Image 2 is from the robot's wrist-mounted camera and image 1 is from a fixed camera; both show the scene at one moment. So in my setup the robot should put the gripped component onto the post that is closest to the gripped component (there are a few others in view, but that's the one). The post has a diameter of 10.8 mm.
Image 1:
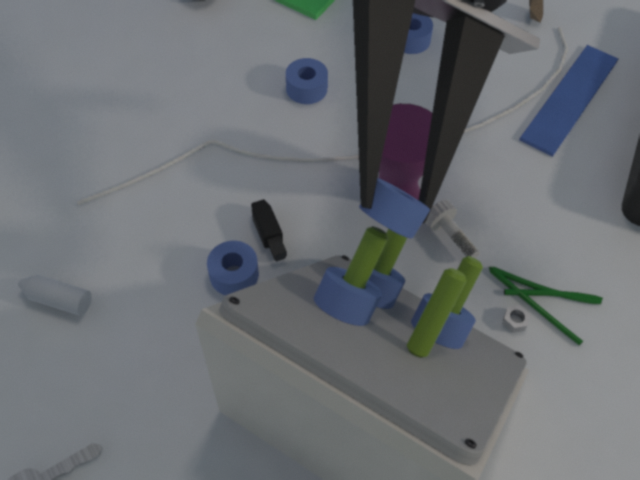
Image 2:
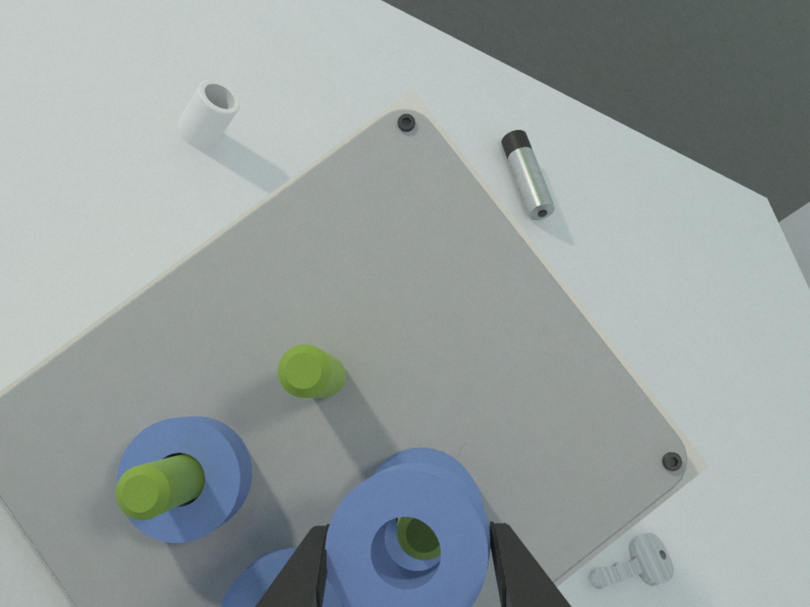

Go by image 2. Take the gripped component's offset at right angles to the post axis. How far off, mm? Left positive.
1.6 mm
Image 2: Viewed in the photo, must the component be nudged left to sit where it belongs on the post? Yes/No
No
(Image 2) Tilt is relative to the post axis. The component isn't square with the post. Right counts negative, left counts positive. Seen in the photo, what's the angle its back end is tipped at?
8°
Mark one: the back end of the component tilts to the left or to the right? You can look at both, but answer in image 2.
left
